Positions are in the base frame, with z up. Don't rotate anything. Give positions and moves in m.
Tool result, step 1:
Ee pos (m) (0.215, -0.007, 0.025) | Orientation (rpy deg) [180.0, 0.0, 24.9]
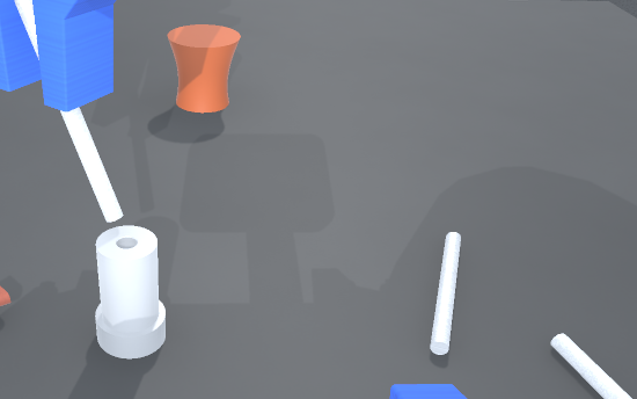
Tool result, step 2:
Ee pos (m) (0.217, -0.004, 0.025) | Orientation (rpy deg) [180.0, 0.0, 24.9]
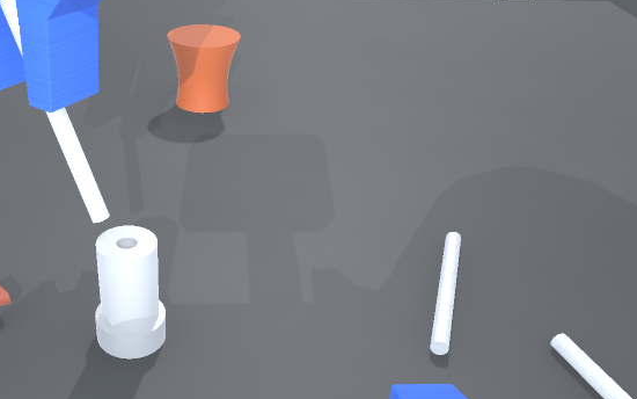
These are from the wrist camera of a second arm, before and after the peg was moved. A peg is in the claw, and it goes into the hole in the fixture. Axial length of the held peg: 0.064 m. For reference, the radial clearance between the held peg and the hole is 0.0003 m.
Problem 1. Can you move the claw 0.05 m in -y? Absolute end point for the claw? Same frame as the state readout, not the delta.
(0.217, -0.054, 0.025)

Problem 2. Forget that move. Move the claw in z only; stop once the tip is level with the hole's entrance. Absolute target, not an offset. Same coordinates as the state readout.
(0.217, -0.004, 0.022)

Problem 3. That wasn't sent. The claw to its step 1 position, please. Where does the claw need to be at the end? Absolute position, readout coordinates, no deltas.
(0.215, -0.007, 0.025)
